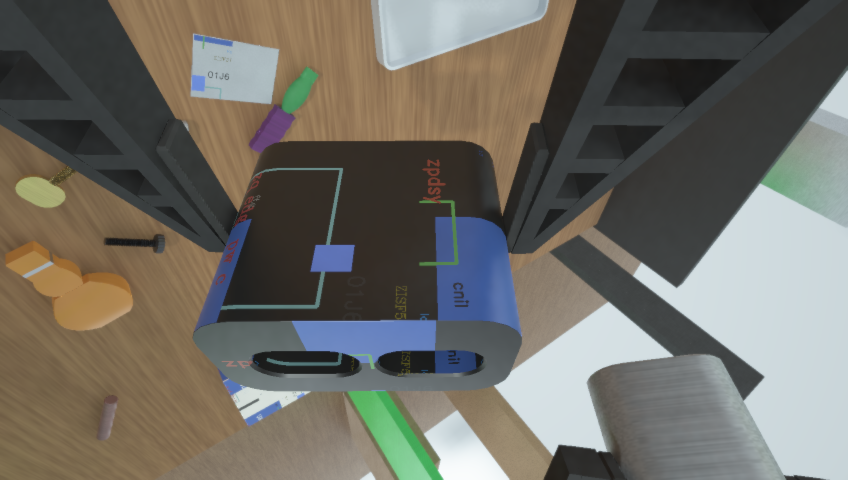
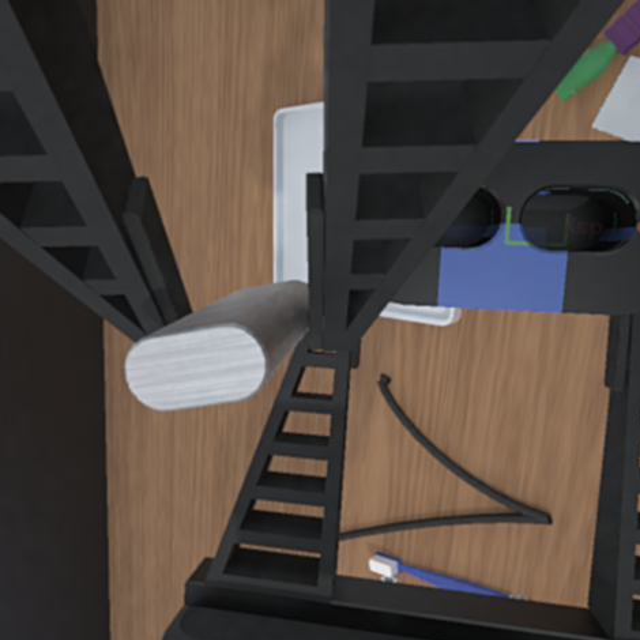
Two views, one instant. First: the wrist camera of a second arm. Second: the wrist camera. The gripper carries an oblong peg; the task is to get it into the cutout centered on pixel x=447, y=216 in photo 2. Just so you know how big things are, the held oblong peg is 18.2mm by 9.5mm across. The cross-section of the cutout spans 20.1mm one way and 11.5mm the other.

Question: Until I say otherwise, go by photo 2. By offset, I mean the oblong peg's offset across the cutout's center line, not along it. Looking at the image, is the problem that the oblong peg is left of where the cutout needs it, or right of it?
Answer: It's left of it.

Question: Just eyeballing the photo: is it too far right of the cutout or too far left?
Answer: It's too far left.

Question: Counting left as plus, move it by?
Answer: -31.8 mm

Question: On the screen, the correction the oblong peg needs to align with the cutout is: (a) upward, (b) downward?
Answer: (a) upward

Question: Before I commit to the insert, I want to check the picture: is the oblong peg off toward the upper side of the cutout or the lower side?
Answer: It's off toward the lower side in the picture.

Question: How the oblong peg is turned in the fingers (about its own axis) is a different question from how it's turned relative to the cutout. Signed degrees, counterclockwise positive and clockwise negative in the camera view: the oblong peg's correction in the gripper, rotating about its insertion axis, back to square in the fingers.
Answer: -10°

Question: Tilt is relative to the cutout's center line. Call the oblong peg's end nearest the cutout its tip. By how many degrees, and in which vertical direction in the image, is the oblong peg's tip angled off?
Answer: 3° up

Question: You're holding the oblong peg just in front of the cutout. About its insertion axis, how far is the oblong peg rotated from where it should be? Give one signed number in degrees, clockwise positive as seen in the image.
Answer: -13°

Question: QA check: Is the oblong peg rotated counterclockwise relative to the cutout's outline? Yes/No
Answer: Yes
